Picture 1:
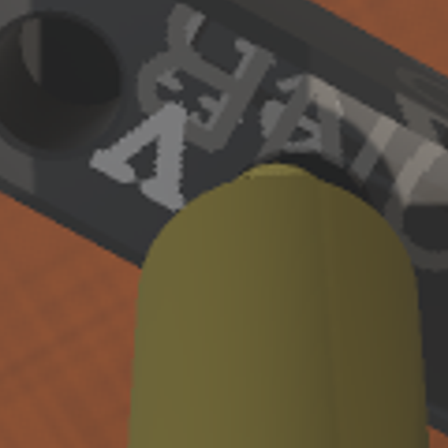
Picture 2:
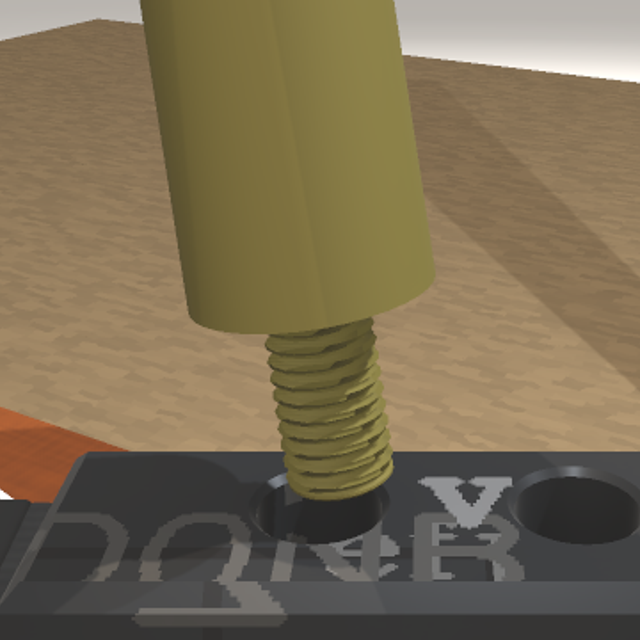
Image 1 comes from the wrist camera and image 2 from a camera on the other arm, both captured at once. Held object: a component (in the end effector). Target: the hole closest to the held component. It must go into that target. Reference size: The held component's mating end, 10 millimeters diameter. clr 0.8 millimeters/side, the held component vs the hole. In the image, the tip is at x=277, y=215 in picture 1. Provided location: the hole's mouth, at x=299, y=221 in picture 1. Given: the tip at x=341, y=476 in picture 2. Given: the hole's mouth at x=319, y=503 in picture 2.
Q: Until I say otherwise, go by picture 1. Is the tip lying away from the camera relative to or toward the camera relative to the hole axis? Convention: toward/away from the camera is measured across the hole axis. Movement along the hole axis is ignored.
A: toward

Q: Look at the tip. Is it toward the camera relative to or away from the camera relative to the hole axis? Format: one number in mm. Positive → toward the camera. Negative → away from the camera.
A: 0.9

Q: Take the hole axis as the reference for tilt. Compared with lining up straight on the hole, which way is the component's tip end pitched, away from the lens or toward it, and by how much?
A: Toward the lens, 6°

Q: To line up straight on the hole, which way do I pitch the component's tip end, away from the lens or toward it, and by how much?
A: Away from the lens, 6°

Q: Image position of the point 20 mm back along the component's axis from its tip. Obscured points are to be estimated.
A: x=277, y=316

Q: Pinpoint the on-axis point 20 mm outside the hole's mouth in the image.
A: x=282, y=290

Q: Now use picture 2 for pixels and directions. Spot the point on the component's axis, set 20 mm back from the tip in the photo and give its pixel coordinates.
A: x=309, y=266

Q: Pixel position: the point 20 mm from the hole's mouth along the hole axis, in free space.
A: x=313, y=302

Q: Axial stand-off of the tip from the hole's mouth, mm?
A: 3.1 mm

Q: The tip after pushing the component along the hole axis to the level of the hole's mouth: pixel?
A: x=342, y=505

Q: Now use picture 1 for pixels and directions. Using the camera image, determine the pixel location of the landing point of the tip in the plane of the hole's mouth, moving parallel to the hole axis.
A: x=279, y=205

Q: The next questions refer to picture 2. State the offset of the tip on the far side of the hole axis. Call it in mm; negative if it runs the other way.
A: -0.6
